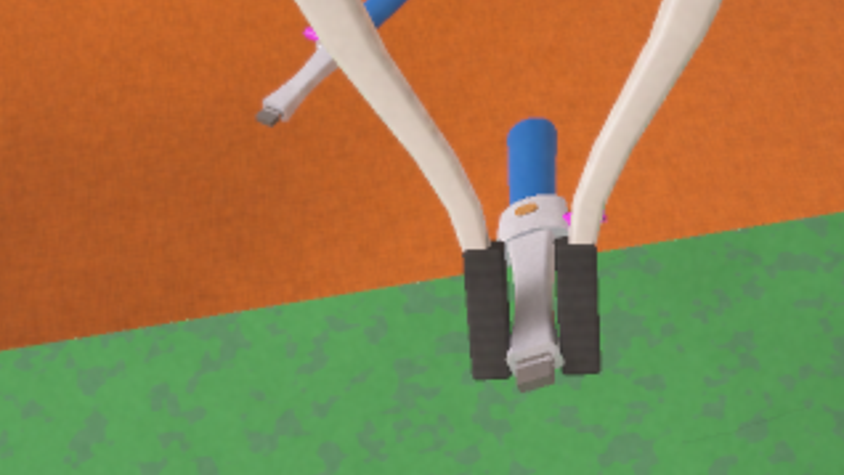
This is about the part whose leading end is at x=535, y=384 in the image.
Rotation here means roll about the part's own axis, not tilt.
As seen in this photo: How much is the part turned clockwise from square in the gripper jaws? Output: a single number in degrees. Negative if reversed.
-18
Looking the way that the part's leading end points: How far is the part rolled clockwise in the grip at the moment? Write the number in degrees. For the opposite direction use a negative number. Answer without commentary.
18
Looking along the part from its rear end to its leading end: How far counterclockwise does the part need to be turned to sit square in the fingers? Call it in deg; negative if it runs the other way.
18
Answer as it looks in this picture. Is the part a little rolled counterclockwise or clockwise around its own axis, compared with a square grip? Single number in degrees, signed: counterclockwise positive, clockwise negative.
18
